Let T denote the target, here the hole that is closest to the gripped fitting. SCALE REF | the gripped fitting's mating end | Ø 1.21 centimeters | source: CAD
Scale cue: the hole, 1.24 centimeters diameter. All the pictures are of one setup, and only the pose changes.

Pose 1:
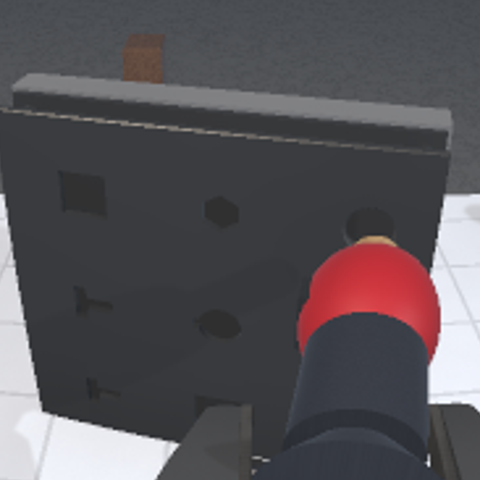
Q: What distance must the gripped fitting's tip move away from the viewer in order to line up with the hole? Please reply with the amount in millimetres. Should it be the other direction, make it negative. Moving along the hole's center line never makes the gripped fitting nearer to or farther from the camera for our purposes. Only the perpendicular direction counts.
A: -0.3
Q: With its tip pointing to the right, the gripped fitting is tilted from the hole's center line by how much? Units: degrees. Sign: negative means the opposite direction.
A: 0
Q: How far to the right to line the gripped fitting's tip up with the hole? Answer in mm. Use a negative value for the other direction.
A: -1.9

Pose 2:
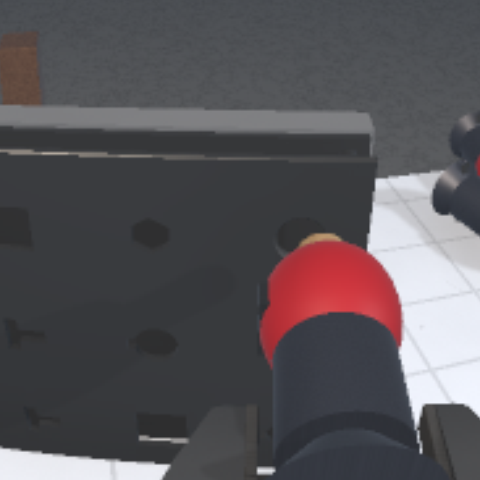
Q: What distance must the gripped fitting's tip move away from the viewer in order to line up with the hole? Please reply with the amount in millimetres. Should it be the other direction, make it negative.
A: +3.1
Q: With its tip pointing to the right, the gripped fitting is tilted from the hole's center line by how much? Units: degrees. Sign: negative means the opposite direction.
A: 0
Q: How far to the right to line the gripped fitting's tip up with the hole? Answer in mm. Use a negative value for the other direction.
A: -4.5

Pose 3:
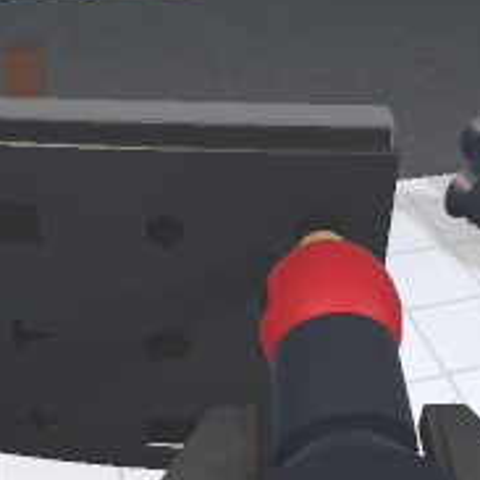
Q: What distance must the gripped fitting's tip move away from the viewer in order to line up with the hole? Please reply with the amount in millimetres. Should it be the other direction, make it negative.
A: -0.1
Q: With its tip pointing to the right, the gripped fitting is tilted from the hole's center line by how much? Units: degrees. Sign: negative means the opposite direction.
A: 0
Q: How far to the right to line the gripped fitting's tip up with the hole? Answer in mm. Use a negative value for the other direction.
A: +0.1

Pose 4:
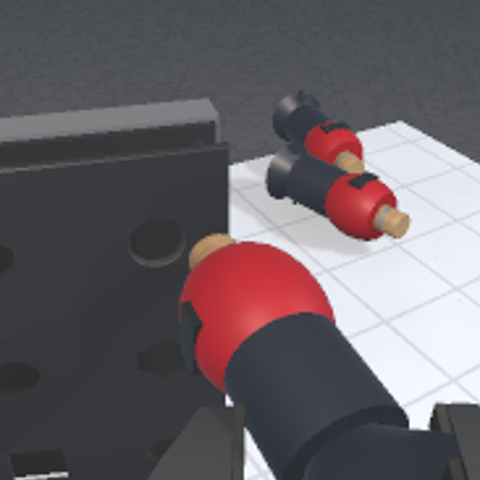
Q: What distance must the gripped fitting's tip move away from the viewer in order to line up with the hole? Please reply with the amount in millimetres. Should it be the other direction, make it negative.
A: -4.6
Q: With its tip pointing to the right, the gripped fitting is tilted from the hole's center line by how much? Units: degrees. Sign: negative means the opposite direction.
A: -6
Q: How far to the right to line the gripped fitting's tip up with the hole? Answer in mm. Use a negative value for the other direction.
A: -10.7
